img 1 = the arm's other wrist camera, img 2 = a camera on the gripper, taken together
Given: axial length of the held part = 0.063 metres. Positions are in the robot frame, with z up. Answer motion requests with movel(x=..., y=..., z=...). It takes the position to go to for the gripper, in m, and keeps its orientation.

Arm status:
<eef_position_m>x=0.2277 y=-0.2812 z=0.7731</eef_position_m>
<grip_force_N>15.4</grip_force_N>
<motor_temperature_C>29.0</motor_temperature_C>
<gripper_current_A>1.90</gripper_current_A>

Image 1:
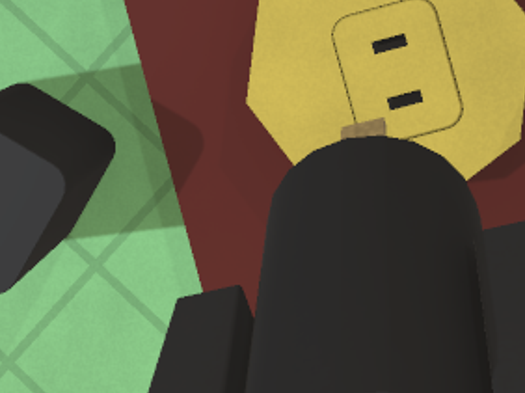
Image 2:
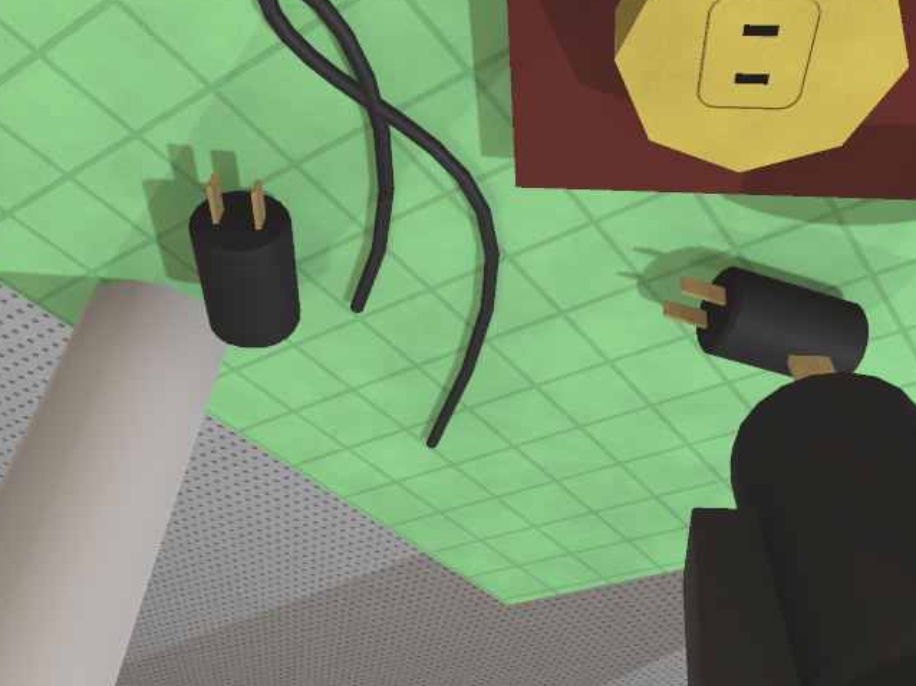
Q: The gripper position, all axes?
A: x=0.2277 y=-0.2812 z=0.7731
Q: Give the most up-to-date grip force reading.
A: 15.4 N
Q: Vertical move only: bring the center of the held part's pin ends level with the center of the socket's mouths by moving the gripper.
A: movel(x=0.2277, y=-0.2812, z=0.6824)
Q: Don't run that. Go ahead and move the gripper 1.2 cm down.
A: movel(x=0.2277, y=-0.2812, z=0.7611)
